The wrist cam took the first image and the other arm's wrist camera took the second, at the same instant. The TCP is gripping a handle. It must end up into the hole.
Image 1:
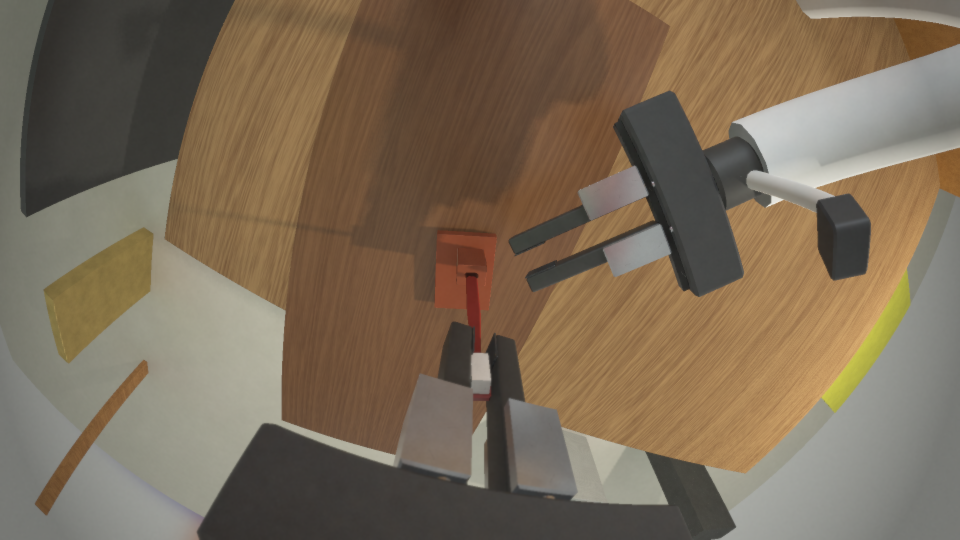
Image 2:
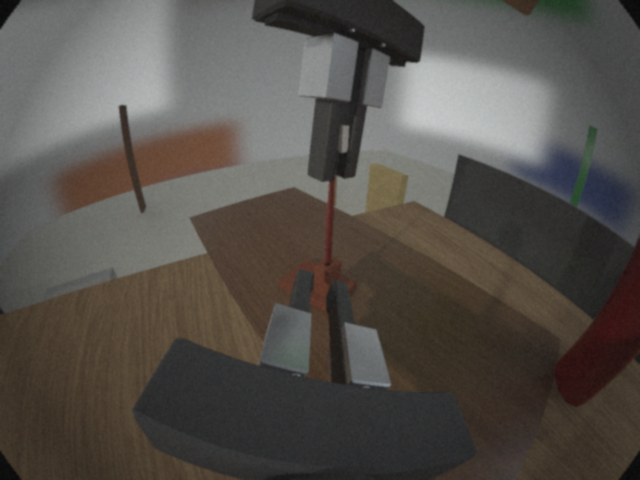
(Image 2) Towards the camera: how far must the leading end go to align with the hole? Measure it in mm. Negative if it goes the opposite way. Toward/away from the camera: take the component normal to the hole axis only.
+0.4

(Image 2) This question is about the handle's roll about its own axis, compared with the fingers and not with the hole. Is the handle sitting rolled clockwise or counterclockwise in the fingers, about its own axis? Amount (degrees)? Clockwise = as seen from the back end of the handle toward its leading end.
15° counterclockwise

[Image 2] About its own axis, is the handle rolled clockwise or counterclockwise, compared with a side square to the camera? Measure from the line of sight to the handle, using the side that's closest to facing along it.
clockwise

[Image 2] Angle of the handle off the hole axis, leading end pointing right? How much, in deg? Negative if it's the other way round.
0

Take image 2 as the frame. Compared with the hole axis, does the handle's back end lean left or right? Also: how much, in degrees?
0°

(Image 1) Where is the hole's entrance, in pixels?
(471, 275)

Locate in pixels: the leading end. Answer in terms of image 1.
(471, 277)

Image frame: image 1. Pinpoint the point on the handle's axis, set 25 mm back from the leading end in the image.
(472, 292)

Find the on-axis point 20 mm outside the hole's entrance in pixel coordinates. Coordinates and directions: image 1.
(472, 287)

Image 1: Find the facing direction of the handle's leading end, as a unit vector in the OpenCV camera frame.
[-0.05, -0.43, 0.90]

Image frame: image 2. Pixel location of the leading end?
(328, 261)

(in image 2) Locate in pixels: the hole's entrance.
(328, 263)

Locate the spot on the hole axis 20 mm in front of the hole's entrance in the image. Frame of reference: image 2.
(329, 247)

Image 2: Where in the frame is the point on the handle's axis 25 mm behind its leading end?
(329, 241)

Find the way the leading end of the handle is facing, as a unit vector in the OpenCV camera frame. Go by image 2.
[-0.02, 0.84, 0.54]

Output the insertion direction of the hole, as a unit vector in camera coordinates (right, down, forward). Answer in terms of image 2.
[-0.02, 0.84, 0.54]

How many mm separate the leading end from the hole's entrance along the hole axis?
1.5 mm

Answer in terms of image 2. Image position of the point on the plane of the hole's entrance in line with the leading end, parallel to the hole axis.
(328, 262)

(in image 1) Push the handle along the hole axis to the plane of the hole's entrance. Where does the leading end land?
(471, 276)
